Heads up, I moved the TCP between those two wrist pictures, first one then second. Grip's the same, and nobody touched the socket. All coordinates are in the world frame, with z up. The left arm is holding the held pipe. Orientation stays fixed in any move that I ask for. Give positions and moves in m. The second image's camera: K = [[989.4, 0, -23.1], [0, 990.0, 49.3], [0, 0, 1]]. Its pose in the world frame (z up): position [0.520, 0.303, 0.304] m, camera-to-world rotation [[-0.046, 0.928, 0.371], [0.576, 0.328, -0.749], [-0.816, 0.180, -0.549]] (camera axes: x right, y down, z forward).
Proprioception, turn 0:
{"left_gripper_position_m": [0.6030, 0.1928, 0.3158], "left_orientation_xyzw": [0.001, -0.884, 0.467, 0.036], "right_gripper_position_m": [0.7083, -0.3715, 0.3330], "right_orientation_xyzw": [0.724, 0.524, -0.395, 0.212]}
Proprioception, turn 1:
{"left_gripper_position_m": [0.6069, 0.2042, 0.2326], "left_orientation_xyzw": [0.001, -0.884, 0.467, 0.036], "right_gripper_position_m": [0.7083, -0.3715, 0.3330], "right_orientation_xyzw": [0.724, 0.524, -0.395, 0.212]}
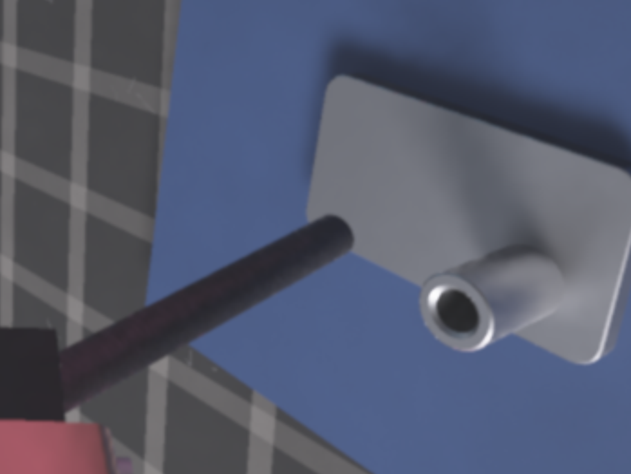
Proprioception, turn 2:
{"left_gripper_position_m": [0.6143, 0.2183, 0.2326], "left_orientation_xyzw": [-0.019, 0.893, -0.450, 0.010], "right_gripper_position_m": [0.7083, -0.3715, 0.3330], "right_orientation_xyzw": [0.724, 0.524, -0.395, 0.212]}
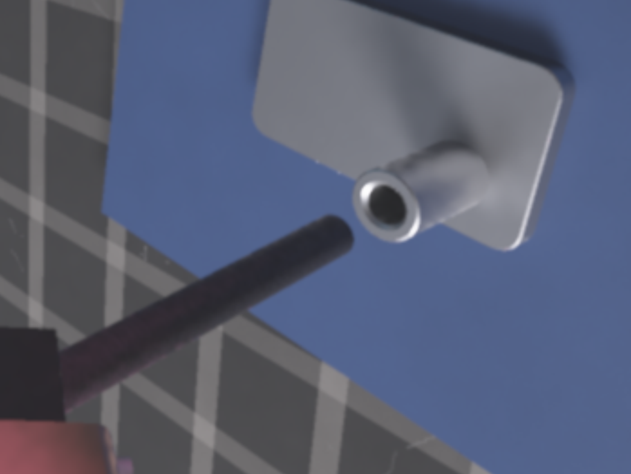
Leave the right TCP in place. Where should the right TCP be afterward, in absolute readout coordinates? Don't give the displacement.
[0.7083, -0.3715, 0.3330]
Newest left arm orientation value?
[-0.019, 0.893, -0.450, 0.010]
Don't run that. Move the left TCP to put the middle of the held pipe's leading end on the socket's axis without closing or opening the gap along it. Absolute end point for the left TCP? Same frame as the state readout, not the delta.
[0.6185, 0.2129, 0.2326]
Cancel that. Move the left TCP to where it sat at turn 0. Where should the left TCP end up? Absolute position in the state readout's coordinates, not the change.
[0.6030, 0.1928, 0.3158]
